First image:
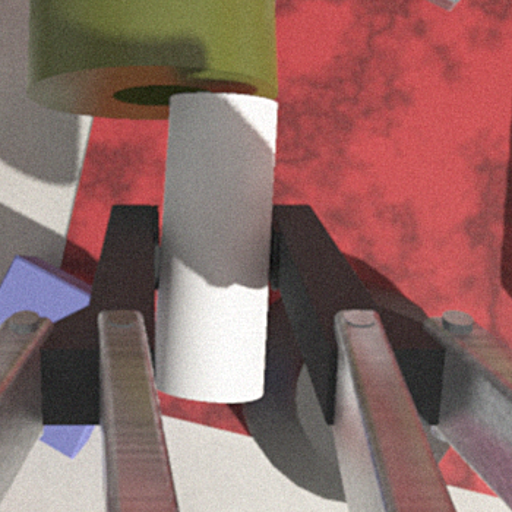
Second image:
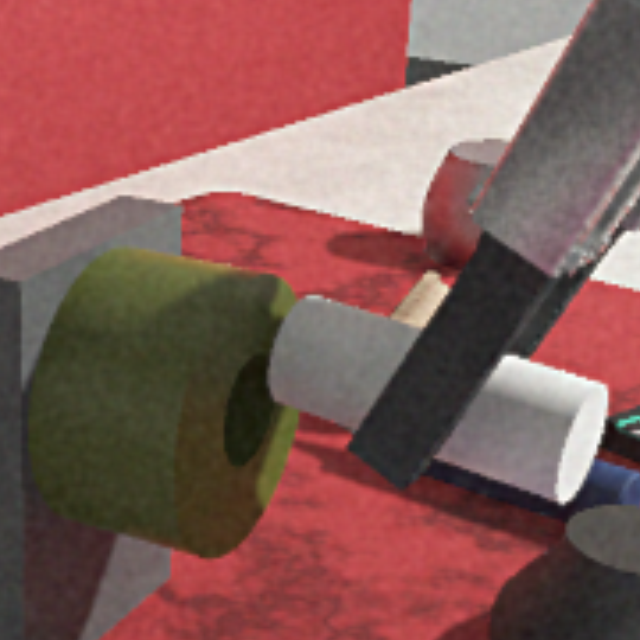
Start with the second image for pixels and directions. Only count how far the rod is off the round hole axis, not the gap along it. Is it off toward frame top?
Yes

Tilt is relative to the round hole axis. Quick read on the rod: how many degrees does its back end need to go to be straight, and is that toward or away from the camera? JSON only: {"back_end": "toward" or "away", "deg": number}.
{"back_end": "away", "deg": 2.4}

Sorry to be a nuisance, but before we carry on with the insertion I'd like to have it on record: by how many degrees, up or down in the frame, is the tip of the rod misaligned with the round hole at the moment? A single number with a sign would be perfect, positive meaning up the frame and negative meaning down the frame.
+5.8°

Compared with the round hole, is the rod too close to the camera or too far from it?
Too far

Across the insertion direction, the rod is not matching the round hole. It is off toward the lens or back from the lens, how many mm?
Back from the lens, 8.9 mm.
